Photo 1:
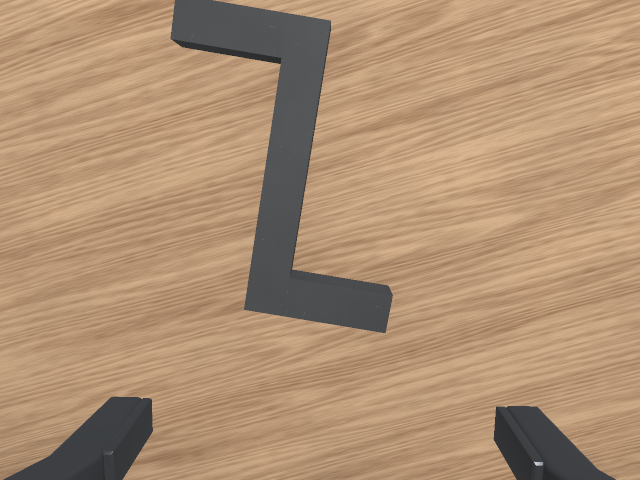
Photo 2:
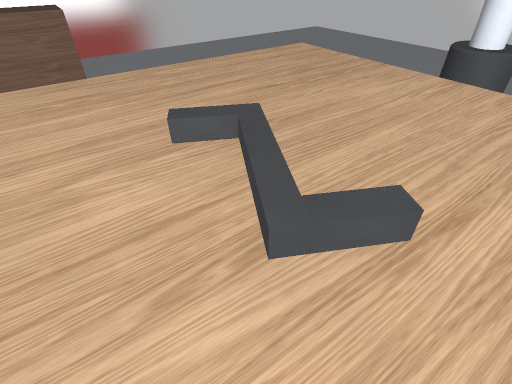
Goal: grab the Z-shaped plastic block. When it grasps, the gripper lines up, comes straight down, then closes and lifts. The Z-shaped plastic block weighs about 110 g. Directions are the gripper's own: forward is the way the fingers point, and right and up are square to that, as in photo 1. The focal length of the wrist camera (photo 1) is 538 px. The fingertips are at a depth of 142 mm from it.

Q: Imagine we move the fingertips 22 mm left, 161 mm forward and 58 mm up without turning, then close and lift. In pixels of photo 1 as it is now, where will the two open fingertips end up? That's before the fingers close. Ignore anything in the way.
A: [203, 171] and [369, 174]

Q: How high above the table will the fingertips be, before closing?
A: 5 mm

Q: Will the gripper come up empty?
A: No.
